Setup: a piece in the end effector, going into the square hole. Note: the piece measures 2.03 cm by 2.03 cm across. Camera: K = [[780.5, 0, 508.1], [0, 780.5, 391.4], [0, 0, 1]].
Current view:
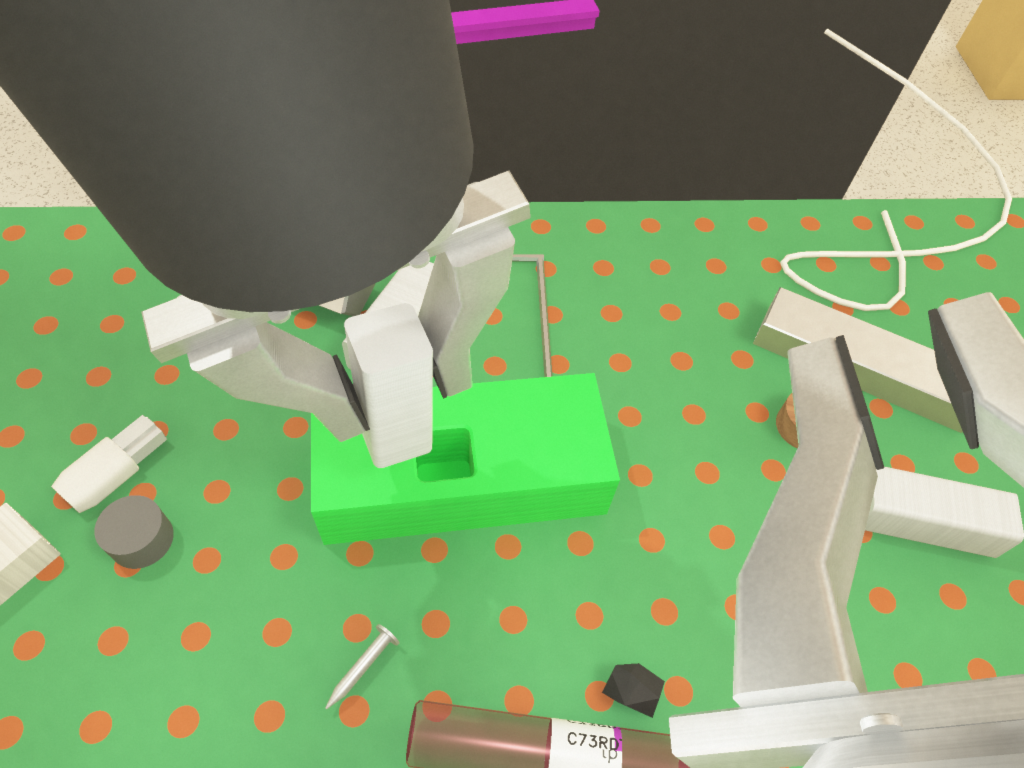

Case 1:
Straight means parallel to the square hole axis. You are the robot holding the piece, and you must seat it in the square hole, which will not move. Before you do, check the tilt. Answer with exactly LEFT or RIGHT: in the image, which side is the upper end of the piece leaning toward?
RIGHT
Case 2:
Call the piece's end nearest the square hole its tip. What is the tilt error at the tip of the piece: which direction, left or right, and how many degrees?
Left, 2°
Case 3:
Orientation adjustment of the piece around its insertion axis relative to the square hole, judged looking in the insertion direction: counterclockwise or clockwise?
clockwise
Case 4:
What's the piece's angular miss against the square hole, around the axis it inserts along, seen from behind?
15 degrees counterclockwise
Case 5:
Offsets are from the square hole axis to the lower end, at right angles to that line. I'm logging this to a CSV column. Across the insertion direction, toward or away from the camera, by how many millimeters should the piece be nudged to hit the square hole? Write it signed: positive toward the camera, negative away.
-2.8
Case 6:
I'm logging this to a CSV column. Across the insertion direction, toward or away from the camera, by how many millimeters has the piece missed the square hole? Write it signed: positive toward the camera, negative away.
2.8
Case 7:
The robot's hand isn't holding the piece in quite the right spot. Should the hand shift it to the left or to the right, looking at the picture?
It should shift it to the right.
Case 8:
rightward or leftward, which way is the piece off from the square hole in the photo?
leftward
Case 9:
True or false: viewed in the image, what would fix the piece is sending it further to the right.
True
